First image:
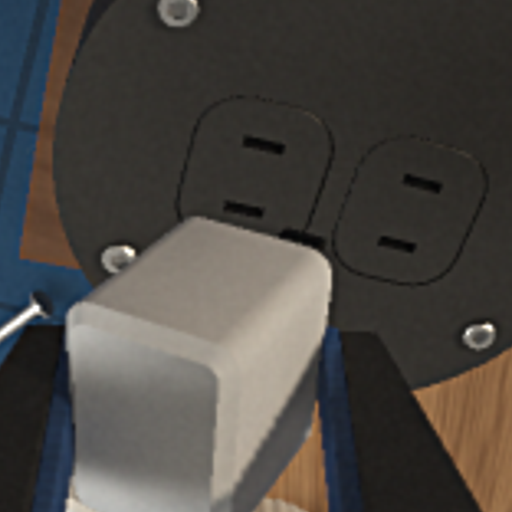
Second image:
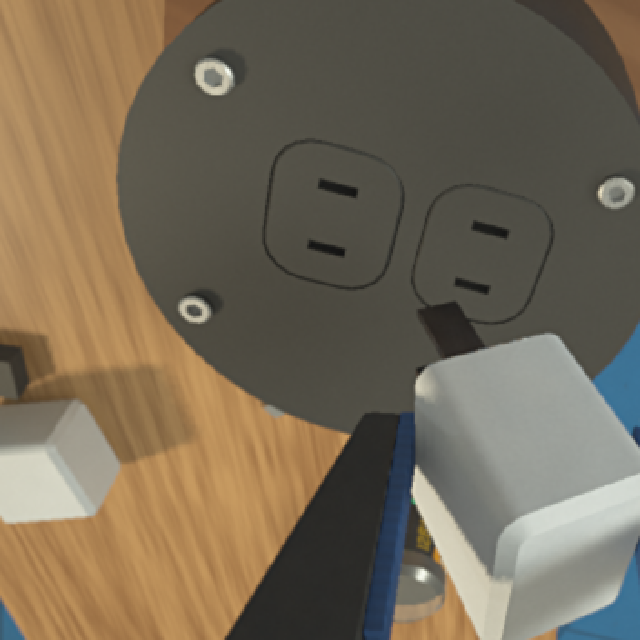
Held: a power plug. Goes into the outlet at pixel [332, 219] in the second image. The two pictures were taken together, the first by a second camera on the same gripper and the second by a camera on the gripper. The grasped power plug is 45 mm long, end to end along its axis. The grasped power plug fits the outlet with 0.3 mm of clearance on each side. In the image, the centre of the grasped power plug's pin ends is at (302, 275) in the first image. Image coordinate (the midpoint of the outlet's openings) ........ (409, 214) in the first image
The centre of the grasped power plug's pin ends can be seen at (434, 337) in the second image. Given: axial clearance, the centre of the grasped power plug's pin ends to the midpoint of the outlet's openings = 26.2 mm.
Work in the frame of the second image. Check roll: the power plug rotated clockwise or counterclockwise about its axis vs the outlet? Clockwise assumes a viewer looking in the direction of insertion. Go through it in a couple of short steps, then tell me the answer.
Across its tip, its midline runs from (415, 341) to (452, 332)
Matched to the outlet, that would run from (416, 338) to (452, 335)
So it's rolled about 12° counterclockwise
=> counterclockwise
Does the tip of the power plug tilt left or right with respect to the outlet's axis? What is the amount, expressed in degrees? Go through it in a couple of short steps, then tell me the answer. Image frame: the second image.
Tip at (434, 337)
30 mm back along its center line: (518, 481)
If it were straight, that would be at (414, 478)
The difference has a component of 105.3 px right
At about 7.49 px/mm, that's 105.3 / 7.49 = 14.1 mm
Its back end leans asin(14.1 / 30) = 28° that way, so its tip points left
=> 28° left
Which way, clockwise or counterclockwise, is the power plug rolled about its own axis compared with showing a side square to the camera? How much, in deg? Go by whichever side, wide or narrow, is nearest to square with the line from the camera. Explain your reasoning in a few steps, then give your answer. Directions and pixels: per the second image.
Across its tip, its midline runs from (415, 341) to (452, 332)
Square to the camera, that would run from (416, 347) to (451, 327)
So it's rolled about 23° clockwise
=> 23° clockwise
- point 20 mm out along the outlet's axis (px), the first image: (428, 282)
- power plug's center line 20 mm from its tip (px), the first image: (241, 338)
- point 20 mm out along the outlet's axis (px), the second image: (308, 281)
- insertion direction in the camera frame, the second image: [0.00, -0.61, 0.79]
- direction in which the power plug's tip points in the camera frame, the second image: [-0.45, -0.65, 0.61]
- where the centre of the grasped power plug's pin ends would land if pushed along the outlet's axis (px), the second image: (446, 250)
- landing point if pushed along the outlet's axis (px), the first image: (291, 185)
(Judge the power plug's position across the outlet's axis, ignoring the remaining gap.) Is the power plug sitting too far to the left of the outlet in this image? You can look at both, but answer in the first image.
Yes
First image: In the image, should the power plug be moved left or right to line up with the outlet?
Right
